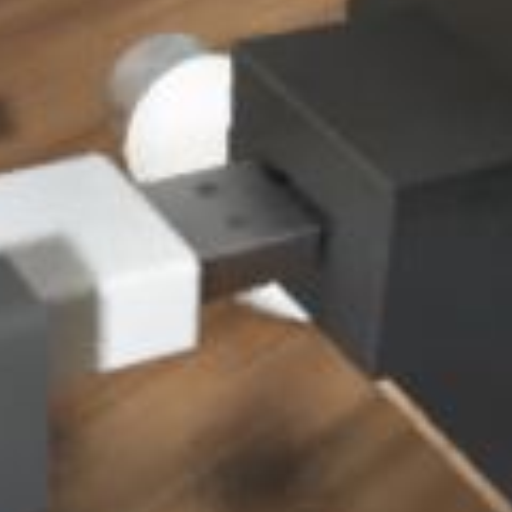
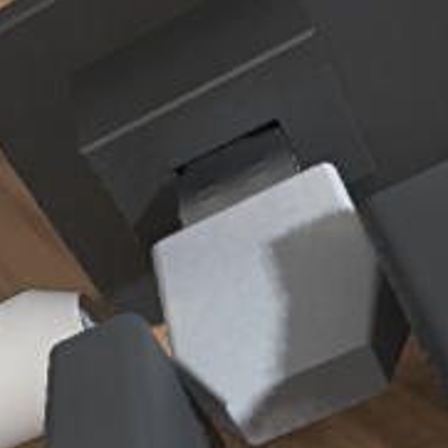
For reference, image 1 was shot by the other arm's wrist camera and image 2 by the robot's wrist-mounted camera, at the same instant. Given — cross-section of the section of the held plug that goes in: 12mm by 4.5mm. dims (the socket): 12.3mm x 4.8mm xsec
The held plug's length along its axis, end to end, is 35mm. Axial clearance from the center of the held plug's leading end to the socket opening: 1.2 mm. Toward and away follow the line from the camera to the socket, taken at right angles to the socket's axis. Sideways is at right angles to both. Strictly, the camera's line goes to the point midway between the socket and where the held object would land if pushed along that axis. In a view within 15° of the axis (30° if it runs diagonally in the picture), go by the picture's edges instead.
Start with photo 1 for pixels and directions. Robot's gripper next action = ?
It's lined up and straight, so guide it straight in.
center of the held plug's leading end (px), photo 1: (283, 214)
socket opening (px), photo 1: (297, 210)
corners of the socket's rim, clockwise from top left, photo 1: (262, 150), (337, 222), (332, 273), (259, 200)
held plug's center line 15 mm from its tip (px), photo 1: (115, 255)
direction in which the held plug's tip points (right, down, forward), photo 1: [0.88, -0.28, 0.38]
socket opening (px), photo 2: (230, 163)
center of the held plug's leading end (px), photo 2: (232, 169)
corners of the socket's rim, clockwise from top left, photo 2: (166, 172), (277, 116), (295, 153), (186, 206)
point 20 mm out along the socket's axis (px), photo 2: (267, 275)
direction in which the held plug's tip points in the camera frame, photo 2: [-0.03, -0.61, 0.79]
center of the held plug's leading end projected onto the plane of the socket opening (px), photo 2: (230, 163)
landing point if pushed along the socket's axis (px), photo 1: (296, 211)
